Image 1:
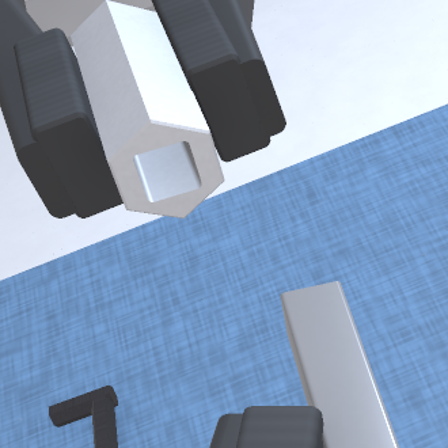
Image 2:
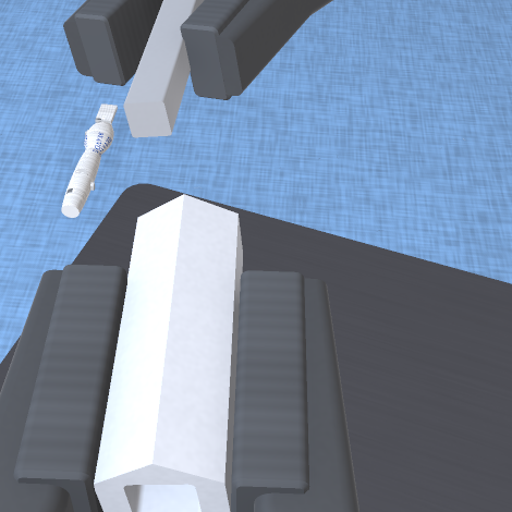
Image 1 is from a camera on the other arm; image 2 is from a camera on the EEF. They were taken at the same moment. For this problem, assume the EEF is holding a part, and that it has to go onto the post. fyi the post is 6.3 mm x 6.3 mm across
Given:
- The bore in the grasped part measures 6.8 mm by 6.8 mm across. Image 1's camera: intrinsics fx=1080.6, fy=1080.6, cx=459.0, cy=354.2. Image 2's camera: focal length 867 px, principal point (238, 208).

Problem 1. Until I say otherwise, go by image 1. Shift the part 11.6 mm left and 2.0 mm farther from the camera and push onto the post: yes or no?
No. That move goes the wrong way. Tilt the part's tail end 5 degrees right and 3 degrees closer to the camera, pivoting on its leading end. Turn it 4 degrees counterclockwise, as seen from its tail end. Shift the part 11.6 mm right and 2.0 mm farther from the camera. Then guide it straight on.
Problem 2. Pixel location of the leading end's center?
(168, 172)
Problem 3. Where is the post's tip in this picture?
(313, 309)
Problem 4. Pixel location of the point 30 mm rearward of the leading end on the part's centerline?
(128, 63)
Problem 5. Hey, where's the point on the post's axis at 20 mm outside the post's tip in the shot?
(278, 199)
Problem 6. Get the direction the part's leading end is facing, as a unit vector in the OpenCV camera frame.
[0.37, 0.62, -0.69]
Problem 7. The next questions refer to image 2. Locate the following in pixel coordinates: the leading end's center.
(191, 234)
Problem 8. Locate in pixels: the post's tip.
(147, 119)
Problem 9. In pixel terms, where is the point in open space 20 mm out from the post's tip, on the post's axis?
(118, 206)
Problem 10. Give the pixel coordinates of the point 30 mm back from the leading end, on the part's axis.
(169, 450)
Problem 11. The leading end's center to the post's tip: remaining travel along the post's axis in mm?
27.6 mm
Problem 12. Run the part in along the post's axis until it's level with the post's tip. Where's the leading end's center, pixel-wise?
(221, 107)
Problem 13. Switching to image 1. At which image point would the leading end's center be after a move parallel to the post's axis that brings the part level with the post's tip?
(200, 323)
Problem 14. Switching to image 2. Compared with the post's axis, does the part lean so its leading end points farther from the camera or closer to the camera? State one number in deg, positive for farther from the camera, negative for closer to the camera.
-1
